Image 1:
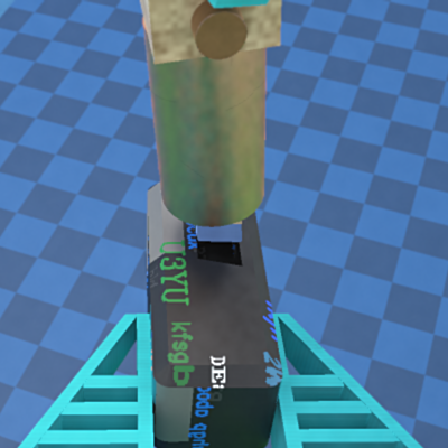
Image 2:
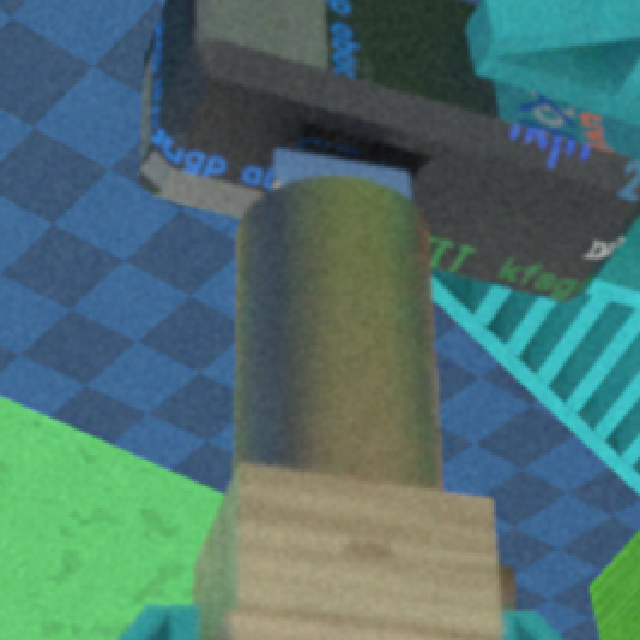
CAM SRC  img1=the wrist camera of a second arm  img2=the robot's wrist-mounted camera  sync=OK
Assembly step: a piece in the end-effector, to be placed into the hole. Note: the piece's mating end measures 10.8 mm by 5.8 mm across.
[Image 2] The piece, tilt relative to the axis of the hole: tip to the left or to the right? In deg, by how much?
1° right
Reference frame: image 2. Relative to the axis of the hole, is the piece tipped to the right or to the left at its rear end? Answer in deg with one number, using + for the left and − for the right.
1
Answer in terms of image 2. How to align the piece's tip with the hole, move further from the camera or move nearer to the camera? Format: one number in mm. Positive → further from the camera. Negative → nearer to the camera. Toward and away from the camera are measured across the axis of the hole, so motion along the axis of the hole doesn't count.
0
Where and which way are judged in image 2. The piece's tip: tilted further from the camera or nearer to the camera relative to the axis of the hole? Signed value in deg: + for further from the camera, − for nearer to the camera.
-6
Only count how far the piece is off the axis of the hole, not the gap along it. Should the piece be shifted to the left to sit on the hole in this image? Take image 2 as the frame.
No
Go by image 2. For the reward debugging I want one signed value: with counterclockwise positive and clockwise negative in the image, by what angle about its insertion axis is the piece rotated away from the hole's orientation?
6°
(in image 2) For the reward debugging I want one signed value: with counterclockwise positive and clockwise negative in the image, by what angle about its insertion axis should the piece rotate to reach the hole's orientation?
-6°
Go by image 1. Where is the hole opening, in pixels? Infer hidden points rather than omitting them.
x=217, y=239
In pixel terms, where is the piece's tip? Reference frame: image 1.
x=214, y=220
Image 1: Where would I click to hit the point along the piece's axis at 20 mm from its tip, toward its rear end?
x=208, y=99
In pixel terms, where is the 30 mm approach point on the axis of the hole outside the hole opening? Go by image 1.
x=237, y=45
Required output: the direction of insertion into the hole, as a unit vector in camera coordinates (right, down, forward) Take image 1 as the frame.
[-0.01, 0.69, 0.72]
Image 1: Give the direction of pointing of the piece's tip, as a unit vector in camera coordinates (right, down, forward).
[0.10, 0.67, 0.74]
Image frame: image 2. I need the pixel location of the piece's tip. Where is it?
x=331, y=184
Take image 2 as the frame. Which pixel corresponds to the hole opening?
x=353, y=167
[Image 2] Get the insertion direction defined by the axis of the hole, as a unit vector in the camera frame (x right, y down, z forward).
[0.00, -0.81, 0.59]
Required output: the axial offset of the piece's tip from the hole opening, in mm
2
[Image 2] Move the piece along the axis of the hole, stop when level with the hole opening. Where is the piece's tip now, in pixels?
x=330, y=166
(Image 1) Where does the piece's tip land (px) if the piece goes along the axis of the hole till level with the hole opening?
x=212, y=231
